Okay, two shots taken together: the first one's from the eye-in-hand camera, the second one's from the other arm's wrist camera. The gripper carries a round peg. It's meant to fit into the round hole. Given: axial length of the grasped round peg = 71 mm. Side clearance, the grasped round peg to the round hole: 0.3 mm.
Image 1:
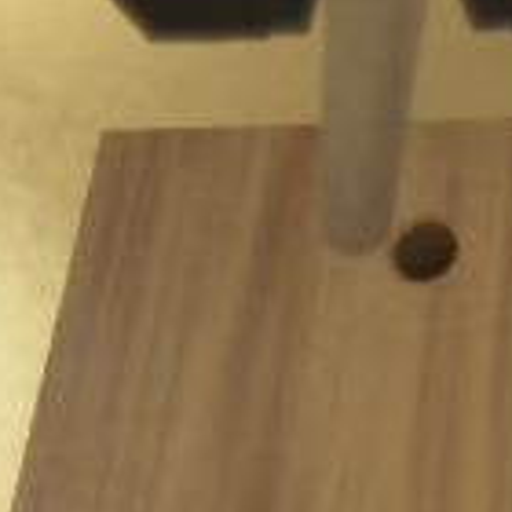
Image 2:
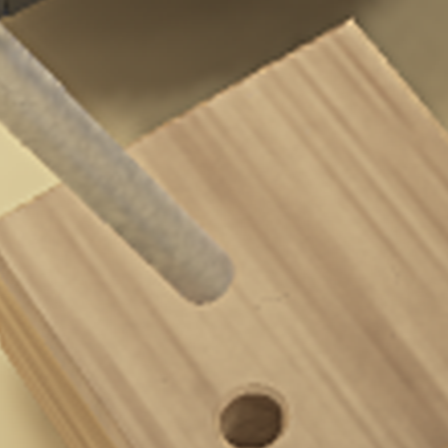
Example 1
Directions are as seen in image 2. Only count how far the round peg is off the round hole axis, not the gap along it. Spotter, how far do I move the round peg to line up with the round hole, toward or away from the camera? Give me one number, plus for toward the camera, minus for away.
+4.6 mm
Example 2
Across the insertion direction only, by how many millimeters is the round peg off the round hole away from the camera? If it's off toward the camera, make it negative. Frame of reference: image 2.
+4.6 mm
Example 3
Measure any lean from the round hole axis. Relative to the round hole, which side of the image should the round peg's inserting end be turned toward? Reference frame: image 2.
Left
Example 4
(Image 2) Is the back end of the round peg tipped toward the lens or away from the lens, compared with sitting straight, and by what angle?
Toward the lens, 4°
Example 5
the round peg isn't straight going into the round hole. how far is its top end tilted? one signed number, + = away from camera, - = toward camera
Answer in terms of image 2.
-4°
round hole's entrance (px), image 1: (423, 249)
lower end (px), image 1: (356, 224)
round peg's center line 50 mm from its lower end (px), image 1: (375, 8)
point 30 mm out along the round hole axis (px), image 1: (329, 132)
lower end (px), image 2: (206, 275)
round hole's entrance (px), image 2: (251, 418)
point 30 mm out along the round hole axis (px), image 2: (227, 262)
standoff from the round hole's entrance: 21.1 mm
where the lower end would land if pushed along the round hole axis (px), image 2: (223, 383)
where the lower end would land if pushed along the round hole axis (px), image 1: (420, 296)
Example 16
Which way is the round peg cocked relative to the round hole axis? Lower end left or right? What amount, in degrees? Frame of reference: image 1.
left, 19°
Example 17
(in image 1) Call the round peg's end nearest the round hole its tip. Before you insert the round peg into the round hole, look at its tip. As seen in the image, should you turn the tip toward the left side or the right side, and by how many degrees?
The right side, 19 degrees
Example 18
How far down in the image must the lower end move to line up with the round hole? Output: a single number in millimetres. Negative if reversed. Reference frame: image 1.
-5.1
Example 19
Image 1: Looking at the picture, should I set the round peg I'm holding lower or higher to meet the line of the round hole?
higher
